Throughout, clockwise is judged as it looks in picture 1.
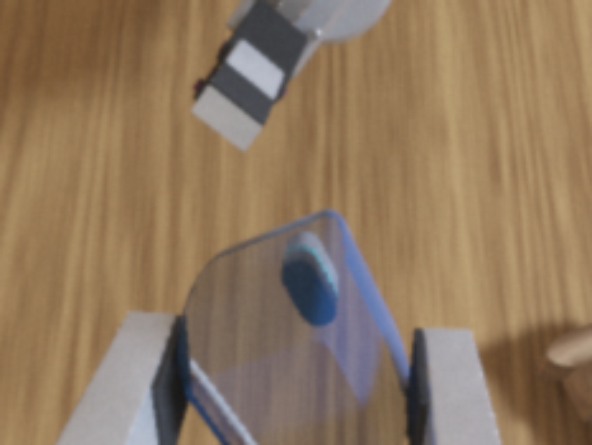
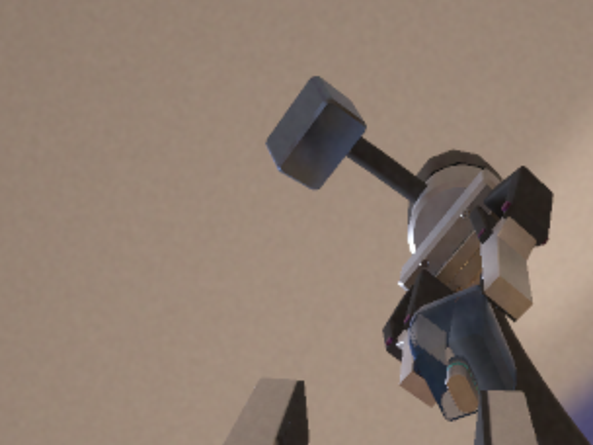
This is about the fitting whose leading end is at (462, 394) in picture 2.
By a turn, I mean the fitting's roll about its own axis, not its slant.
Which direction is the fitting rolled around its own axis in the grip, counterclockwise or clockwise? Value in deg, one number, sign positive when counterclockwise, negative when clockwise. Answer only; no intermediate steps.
26
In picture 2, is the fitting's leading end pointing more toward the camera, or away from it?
toward
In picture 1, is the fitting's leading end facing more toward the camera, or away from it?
away
